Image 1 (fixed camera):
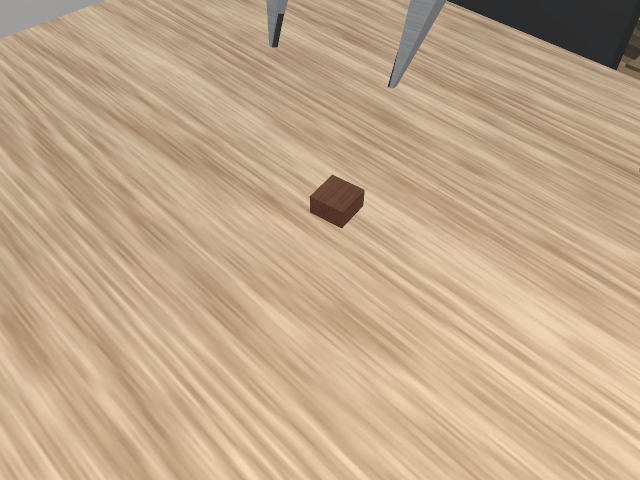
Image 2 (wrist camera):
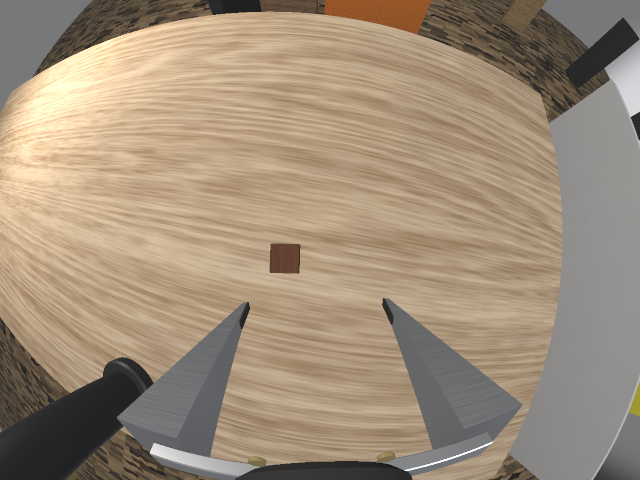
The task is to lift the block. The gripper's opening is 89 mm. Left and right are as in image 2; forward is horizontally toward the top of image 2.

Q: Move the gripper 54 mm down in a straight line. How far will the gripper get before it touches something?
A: All the way
